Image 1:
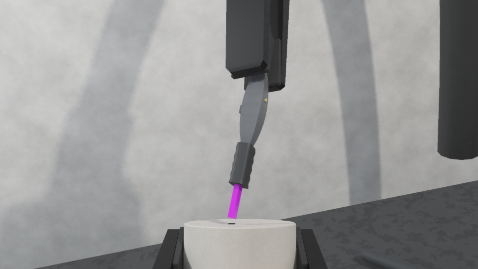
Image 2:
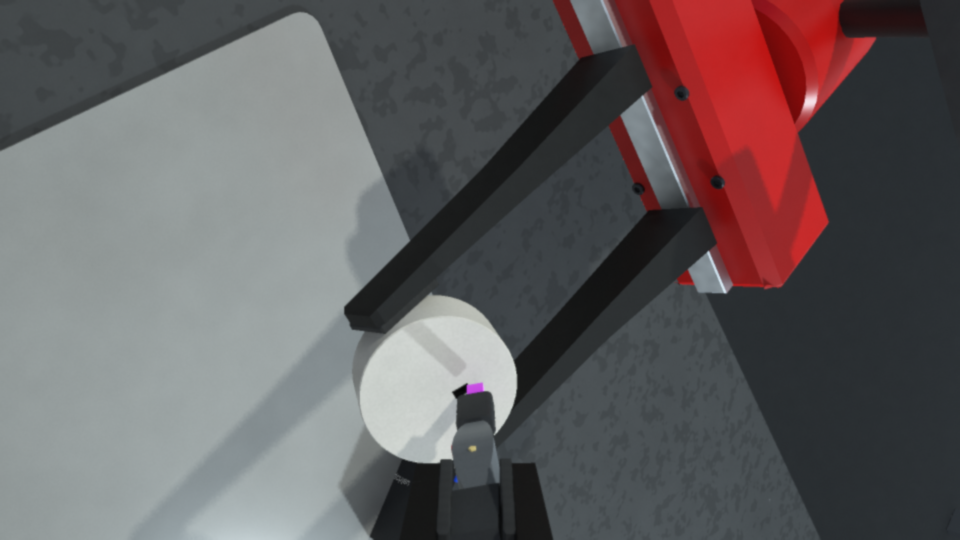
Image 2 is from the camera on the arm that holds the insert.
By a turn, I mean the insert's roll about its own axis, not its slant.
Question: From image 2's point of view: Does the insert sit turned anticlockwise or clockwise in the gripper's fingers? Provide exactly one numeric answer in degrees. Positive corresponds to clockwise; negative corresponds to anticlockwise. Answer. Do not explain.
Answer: -10.3
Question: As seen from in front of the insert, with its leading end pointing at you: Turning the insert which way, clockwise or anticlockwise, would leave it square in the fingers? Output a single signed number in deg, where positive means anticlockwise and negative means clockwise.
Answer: 10.3
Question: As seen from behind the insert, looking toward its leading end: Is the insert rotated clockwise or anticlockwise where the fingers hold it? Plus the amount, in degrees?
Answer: Anticlockwise, 10.3 degrees
